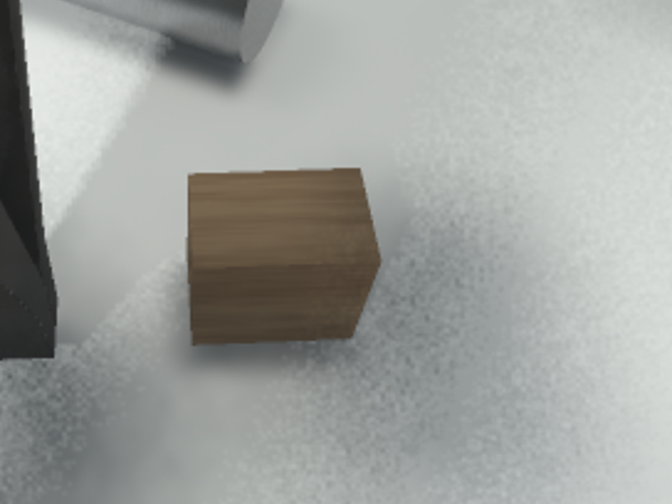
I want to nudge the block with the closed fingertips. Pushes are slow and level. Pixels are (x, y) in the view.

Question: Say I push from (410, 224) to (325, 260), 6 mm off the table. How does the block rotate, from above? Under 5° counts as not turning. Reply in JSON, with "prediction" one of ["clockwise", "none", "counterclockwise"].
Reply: {"prediction": "none"}
